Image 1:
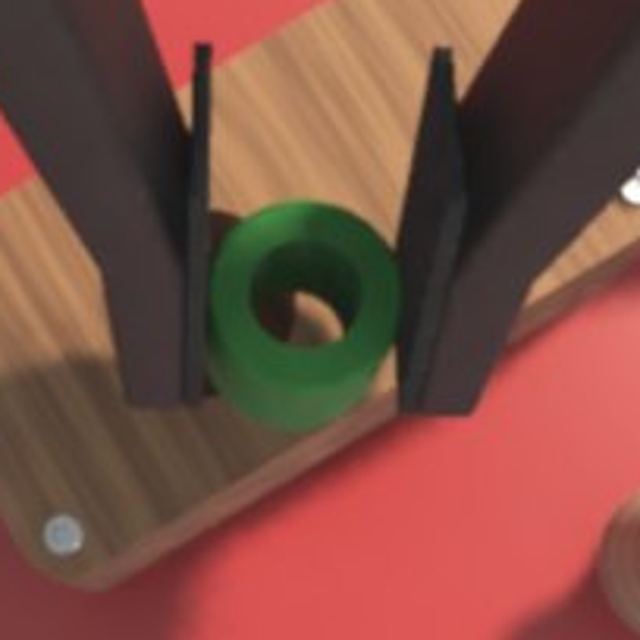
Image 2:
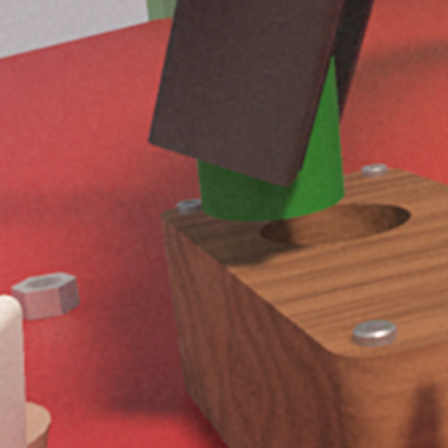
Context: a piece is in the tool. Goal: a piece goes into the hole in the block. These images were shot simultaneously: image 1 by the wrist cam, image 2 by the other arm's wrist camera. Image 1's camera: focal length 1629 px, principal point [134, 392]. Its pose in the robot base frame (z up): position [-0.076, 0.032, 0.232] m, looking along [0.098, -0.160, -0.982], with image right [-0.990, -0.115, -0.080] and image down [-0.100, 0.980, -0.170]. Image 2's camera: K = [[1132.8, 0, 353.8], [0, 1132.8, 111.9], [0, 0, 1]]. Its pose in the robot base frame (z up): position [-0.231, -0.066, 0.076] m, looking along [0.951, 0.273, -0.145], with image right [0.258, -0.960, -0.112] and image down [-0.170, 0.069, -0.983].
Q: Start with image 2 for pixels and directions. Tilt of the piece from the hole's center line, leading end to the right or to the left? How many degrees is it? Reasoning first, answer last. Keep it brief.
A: Leading end at [273, 199]
10 mm back along its center line: [267, 134]
If it were straight, that would be at [265, 134]
The difference has a component of 1.9 px to the right
At about 6.76 px/mm, that's 1.9 / 6.76 = 0.3 mm
Its tail end leans asin(0.3 / 10) = 2° that way, so its leading end points to the left
Final answer: left, 2 degrees
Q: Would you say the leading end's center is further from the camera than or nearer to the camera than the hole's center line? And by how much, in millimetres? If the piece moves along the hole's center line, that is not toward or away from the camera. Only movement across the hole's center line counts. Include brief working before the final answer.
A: Image 2: leading end at [273, 199], hole at [334, 222]
Image 1: leading end at [292, 341], hole at [198, 302]
Let g be the gap along the axis, d the offset away from image 2's camera, and s the offset to the right in image 2
s ≈ -9.0 mm
In image 2 it looks 4.5 mm out along the axis: 0.97 g + 0.24 d + 0.01 s = 4.5
In image 1 it looks 10.2 mm across the axis (right is positive): -1.0 d - 0.04 s = 10.2
Solving: g = 7.2 mm, d = -9.8 mm
Final answer: nearer, 9.8 mm
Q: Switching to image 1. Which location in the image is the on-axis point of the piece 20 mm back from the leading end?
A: [304, 296]
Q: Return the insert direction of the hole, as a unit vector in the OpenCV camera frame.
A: [0.08, 0.17, 0.98]
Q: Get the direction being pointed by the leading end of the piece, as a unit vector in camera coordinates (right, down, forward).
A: [0.03, 0.21, 0.98]
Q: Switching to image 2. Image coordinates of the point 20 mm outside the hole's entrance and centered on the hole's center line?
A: [320, 99]
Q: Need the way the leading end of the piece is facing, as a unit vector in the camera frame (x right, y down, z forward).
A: [0.08, 0.98, 0.20]
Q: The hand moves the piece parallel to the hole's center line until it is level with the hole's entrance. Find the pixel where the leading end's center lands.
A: [279, 245]
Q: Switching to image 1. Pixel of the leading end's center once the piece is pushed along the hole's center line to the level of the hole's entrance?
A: [291, 353]
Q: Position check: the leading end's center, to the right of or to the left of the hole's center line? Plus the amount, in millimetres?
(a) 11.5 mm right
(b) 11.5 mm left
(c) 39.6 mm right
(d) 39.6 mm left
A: a
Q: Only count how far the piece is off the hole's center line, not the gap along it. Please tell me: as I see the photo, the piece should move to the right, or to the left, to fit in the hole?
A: To the left
